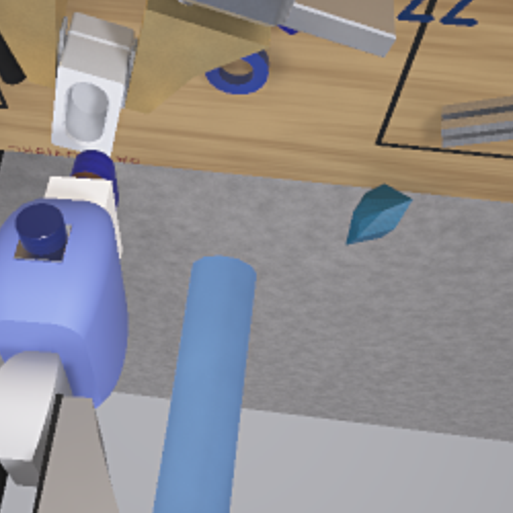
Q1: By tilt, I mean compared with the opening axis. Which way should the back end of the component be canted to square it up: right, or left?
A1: It should be canted right.
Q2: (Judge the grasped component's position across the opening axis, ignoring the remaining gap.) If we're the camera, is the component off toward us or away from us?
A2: toward us
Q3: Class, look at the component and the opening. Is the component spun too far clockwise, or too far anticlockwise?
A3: anticlockwise
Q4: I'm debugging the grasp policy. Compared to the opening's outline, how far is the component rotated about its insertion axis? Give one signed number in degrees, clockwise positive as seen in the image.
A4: -16°
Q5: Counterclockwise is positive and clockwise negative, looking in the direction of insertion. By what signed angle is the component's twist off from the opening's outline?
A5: +16°
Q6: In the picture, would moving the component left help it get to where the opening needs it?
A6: Yes
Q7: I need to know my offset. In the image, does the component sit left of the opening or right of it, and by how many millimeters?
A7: Right of it, 6.3 mm
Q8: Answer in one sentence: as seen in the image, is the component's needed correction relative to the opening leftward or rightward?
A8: Its needed correction is leftward.
